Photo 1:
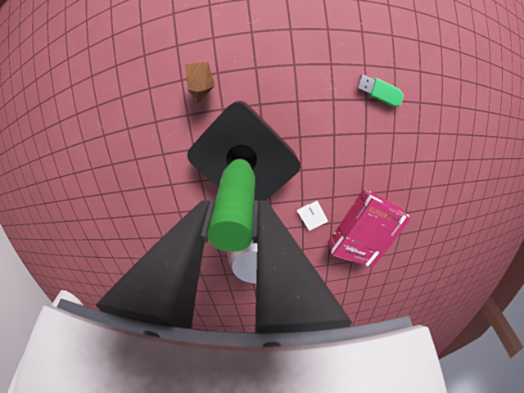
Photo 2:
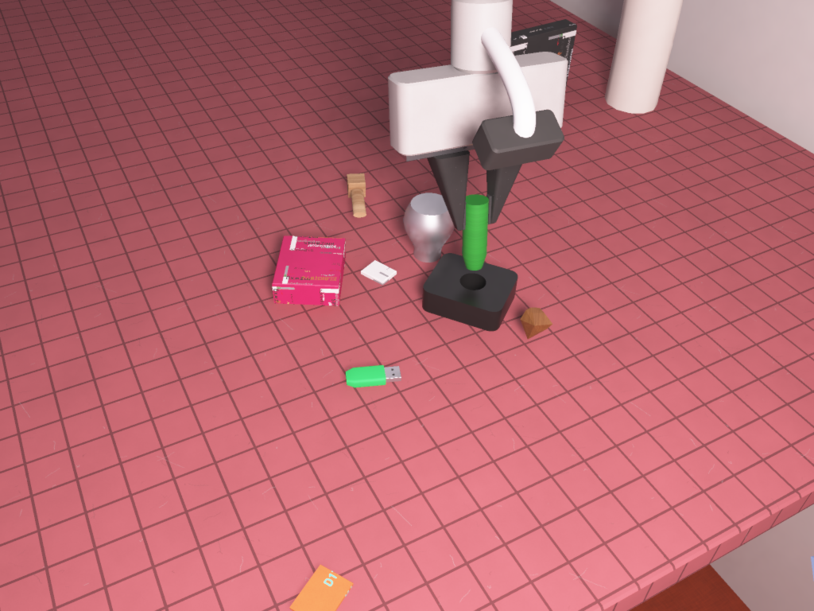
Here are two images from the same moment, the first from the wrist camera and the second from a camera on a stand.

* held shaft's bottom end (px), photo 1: [240, 168]
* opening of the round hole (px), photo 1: [241, 159]
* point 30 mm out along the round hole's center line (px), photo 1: [237, 175]
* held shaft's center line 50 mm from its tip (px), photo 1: [232, 221]
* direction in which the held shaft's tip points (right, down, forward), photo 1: [0.00, -0.61, 0.80]
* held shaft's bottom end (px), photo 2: [474, 266]
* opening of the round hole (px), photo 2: [473, 281]
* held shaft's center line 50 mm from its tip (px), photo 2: [475, 211]
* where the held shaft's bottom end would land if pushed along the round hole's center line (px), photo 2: [472, 280]
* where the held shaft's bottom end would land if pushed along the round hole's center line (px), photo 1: [241, 160]
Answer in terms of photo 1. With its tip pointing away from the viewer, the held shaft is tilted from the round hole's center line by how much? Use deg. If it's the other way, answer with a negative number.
-10
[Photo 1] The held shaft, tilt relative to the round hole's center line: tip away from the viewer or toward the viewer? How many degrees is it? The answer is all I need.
toward, 10 deg
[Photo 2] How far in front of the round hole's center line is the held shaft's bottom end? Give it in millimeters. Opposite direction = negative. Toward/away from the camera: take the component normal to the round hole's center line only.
-1
